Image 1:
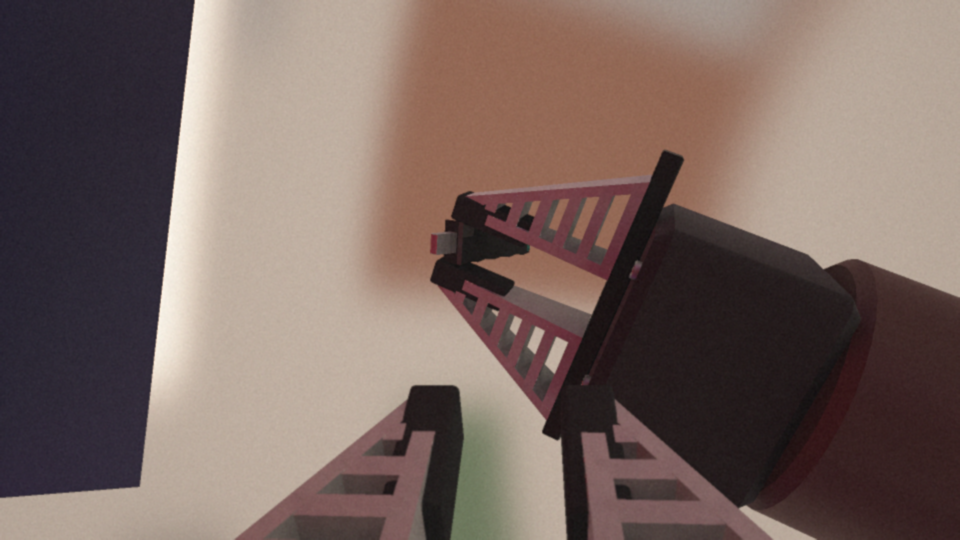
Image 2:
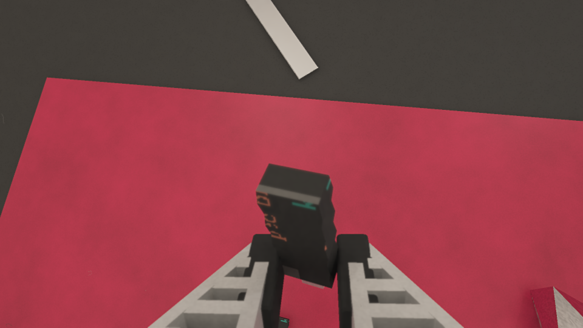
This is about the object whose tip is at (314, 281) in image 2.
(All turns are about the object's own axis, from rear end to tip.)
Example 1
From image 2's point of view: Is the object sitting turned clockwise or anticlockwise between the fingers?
clockwise

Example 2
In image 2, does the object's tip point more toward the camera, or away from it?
away

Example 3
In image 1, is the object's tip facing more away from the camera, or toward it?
toward
